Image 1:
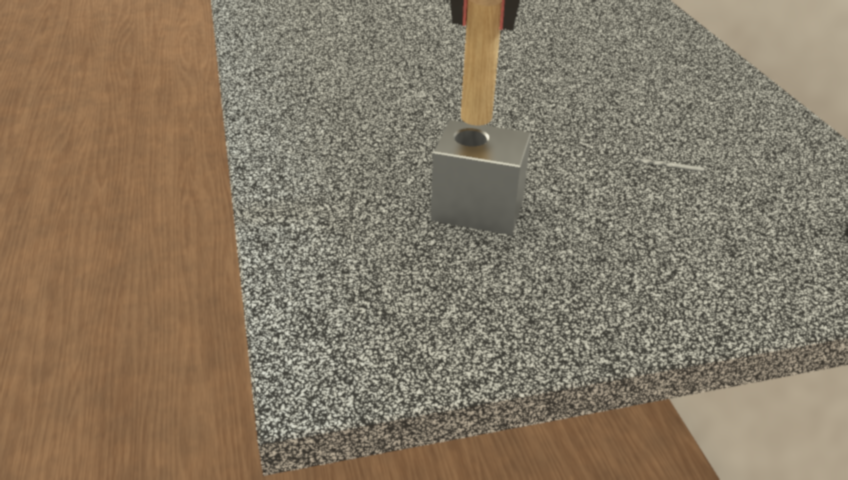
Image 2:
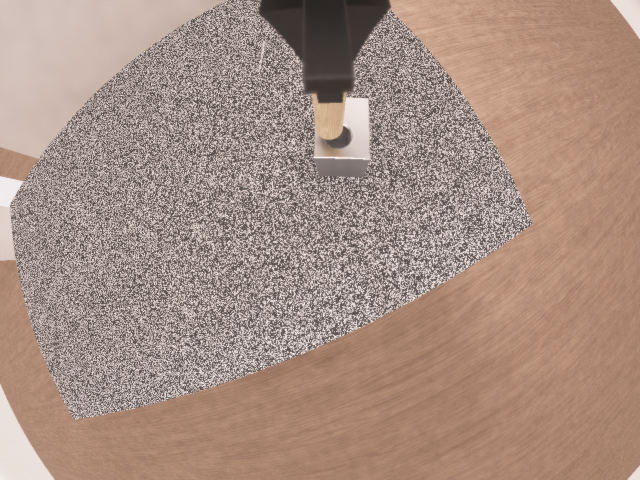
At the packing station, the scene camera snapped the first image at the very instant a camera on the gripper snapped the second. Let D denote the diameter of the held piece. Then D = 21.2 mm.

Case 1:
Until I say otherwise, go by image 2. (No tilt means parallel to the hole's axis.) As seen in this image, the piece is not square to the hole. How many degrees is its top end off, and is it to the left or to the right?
2 degrees, to the right

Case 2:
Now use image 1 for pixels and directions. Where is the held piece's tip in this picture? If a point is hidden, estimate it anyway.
[476, 116]

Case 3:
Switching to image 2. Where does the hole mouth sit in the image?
[337, 135]

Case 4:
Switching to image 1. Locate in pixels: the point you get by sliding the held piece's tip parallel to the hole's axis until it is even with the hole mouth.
[475, 132]

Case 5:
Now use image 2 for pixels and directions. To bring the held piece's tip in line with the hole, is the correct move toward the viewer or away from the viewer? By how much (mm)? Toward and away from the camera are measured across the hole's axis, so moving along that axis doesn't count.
1.9 mm toward

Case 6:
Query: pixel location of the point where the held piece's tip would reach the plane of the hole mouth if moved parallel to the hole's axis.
[329, 133]

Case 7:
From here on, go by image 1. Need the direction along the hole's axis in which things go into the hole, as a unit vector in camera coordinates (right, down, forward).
[-0.02, 0.79, 0.62]

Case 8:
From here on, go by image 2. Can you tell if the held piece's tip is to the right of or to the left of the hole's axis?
Left

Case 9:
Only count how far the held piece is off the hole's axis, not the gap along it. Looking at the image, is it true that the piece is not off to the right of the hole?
Yes

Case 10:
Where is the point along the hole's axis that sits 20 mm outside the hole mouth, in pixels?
[337, 124]

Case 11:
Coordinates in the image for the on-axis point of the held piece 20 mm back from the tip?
[329, 115]

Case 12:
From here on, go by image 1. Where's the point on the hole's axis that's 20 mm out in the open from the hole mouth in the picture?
[472, 110]

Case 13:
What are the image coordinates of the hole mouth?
[471, 137]

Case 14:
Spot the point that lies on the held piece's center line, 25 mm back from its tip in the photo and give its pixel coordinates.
[479, 84]

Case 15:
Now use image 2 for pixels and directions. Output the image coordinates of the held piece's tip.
[329, 127]

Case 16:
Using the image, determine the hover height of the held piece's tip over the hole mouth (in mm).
12.1

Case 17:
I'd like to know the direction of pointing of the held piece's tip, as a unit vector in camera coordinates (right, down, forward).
[0.03, 0.04, 1.00]

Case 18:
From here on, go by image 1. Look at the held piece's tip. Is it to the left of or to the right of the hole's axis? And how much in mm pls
2.6 mm right

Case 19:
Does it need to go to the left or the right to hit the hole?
left
